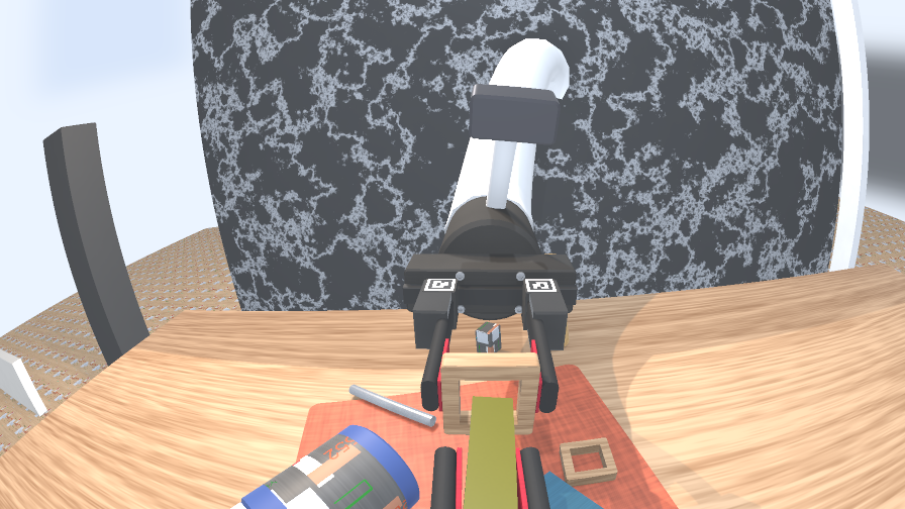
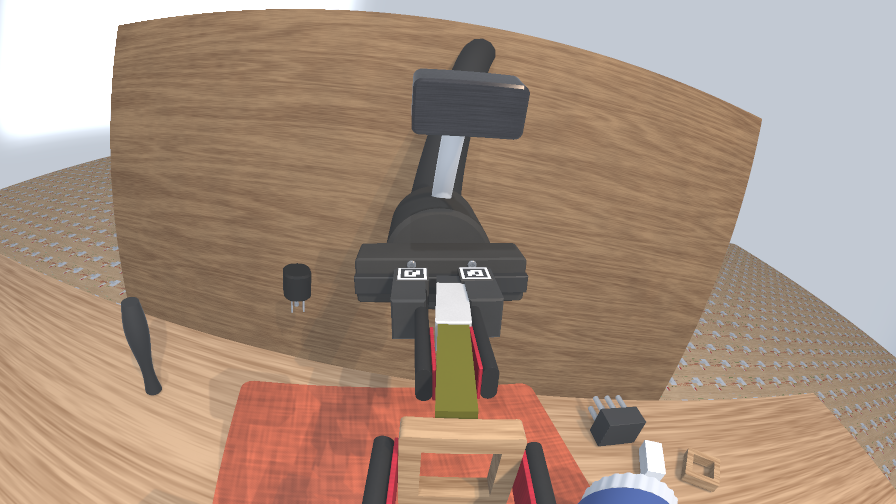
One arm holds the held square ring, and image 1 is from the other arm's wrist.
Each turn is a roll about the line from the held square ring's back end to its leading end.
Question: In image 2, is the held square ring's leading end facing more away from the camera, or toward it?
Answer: Away
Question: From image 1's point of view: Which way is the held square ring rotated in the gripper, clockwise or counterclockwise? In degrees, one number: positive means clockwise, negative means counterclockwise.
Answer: 0
